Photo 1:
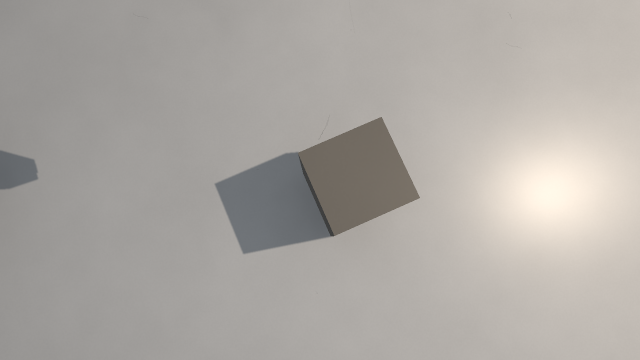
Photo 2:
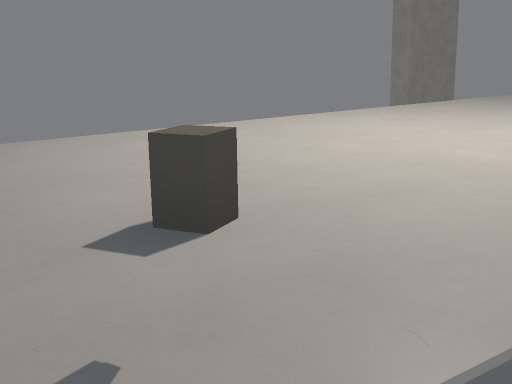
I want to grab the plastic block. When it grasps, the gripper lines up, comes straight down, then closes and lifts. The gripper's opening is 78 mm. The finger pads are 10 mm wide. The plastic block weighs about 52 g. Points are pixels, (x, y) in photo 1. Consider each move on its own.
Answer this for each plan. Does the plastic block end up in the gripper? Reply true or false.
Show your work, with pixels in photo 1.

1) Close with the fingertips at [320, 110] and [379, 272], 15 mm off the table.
Way in: clear.
The fingers overlap it by 35 mm from their tips.
Width at the pads: 33 mm
Once gripped, the pads press on it head-on.
Weight: about 52 g
Center of mass: [353, 184], 1 mm horizontally from the middle of where it's gripped
The pads can hold that.
Answer: true

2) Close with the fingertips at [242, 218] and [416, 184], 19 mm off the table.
Way in: clear.
The fingers overlap it by 32 mm from their tips.
Width at the pads: 34 mm
Once gripped, the pads press on it head-on.
Weight: about 52 g
Center of mass: [353, 184], 5 mm horizontally from the middle of where it's gripped
The pads can hold that.
Answer: true

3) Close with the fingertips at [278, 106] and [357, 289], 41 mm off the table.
Way in: clear.
The fingers overlap it by 10 mm from their tips.
Width at the pads: 32 mm
Once gripped, the pads press on it head-on.
Weight: about 52 g
Center of mass: [353, 184], 16 mm horizontally from the middle of where it's gripped
The pads can hold that.
Answer: true

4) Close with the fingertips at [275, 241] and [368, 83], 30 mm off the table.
Way in: clear.
The fingers overlap it by 20 mm from their tips.
They only catch its edge, so the first finger pushes it aside.
Answer: false

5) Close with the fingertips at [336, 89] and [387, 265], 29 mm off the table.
Way in: clear.
The fingers overlap it by 22 mm from their tips.
Width at the pads: 34 mm
Once gripped, the pads press on it about 10° from head-on.
Weight: about 52 g
Center of mass: [353, 184], 4 mm horizontally from the middle of where it's gripped
The pads can hold that.
Answer: true

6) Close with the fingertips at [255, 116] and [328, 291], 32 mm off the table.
Way in: clear.
Between the pads: nothing. They close 5 mm to the side of it.
Answer: false

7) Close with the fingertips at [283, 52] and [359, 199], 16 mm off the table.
Way in: a finger hits the plastic block at [379, 187].
Answer: false

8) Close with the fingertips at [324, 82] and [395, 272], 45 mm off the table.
Way in: clear.
The fingers overlap it by 5 mm from their tips.
Width at the pads: 33 mm
Once gripped, the pads press on it head-on.
Weight: about 52 g
Center of mass: [353, 184], 1 mm horizontally from the middle of where it's gripped
The pads can hold that.
Answer: true
